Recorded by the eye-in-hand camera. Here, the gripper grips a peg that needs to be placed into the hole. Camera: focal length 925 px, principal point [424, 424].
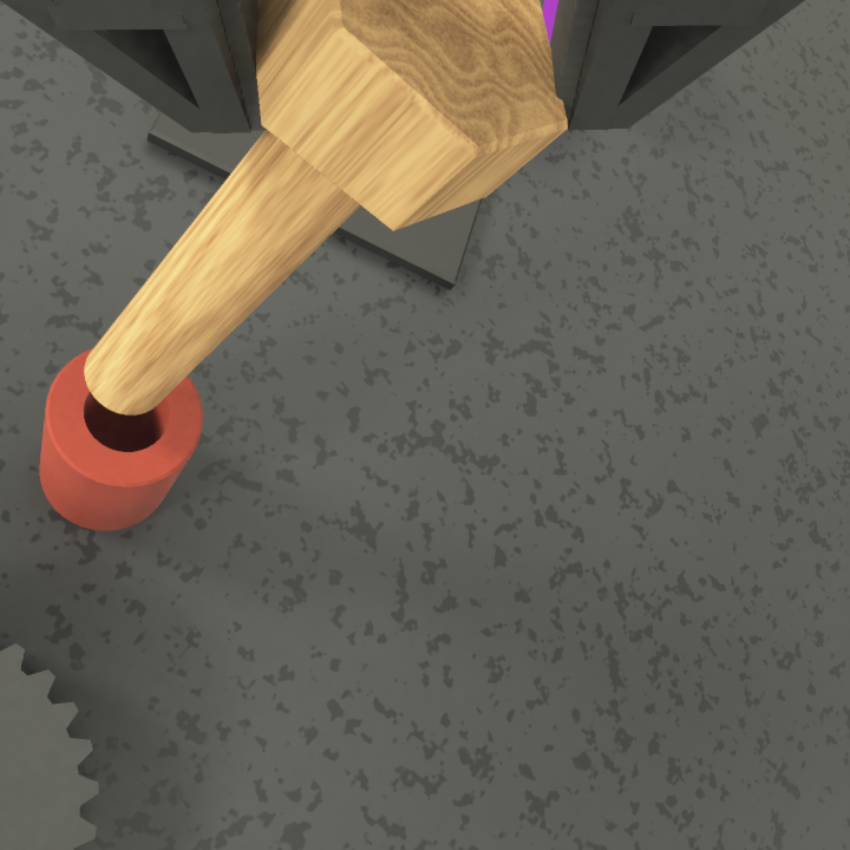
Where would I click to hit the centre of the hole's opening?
[127, 412]
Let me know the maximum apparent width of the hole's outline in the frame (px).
86 px
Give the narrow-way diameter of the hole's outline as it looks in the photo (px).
77 px
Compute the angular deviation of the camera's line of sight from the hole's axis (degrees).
19°
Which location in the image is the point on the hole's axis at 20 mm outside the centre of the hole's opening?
[146, 357]
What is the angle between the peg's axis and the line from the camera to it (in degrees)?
31°
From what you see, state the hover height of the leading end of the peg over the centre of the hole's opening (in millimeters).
6.8 mm
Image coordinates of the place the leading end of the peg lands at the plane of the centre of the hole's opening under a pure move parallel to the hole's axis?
[120, 394]
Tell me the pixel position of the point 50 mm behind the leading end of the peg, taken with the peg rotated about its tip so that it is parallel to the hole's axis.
[196, 154]
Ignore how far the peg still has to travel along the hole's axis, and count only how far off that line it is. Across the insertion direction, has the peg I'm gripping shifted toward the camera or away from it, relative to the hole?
It has shifted away from the camera.
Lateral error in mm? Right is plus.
-1.5 mm
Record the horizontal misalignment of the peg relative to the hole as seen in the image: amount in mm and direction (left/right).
1.5 mm left
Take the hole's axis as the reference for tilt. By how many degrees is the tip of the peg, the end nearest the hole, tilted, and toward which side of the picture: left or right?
12° to the left
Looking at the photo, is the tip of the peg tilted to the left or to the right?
To the left.
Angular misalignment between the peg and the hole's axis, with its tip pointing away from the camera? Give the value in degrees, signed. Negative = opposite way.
-8
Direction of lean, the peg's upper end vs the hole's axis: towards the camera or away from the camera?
away
